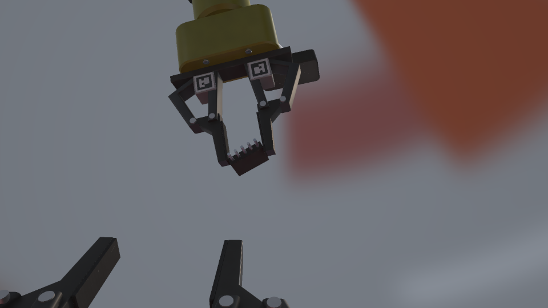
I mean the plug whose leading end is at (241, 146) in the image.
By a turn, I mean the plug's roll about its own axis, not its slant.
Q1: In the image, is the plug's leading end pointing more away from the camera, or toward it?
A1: Toward

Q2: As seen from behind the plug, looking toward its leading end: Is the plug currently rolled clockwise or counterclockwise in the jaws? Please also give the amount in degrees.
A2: 17° clockwise

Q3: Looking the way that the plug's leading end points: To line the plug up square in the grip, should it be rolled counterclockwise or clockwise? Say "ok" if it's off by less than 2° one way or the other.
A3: Counterclockwise

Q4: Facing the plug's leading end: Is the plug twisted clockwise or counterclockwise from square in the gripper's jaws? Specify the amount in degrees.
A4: 17° counterclockwise

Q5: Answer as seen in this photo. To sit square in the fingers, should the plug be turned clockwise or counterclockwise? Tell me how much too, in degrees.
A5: 17° clockwise
